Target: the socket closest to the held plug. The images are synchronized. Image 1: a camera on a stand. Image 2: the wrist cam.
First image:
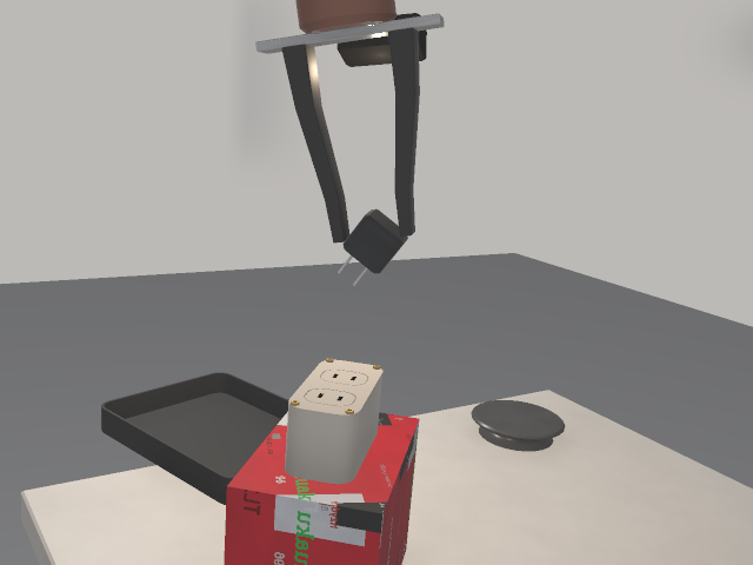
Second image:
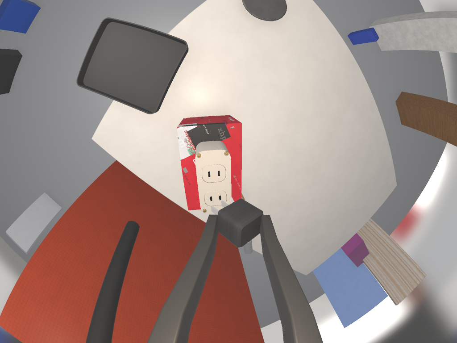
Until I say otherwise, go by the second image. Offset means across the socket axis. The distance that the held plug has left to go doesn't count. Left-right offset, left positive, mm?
3 mm

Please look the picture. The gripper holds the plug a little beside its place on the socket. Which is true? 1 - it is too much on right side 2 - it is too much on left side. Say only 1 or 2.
2

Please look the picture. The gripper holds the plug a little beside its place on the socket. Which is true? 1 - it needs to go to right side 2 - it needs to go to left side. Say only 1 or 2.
1

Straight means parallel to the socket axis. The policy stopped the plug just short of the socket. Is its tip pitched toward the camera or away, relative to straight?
Its tip is pitched toward the camera.

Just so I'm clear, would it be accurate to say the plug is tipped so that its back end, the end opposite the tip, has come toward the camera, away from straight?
No

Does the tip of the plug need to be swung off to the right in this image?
Yes.

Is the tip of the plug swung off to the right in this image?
No.

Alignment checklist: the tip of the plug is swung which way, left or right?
left
